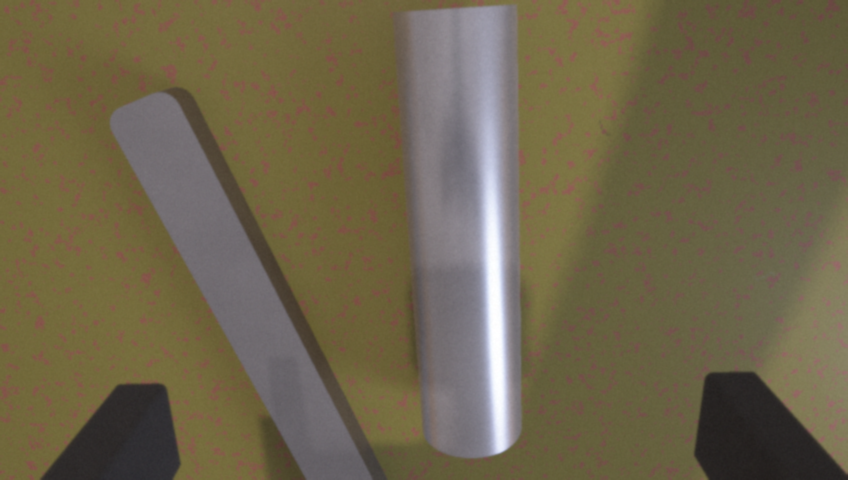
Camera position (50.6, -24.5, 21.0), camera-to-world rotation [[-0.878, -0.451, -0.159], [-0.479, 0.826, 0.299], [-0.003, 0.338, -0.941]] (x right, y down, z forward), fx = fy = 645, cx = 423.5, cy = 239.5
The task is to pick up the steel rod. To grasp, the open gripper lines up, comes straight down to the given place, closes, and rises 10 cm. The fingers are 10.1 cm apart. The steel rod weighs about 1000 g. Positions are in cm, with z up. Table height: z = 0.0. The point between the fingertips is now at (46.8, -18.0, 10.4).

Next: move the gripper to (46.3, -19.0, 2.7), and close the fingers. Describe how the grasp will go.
It slips out of the fingers as they lift.

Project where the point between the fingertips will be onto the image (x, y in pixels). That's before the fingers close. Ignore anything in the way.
(463, 247)

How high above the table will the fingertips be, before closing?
2.7 cm

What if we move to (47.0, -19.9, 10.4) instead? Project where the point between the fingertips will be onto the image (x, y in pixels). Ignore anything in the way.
(476, 334)

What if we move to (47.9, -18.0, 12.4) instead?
(380, 464)

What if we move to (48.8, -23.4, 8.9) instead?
(484, 108)
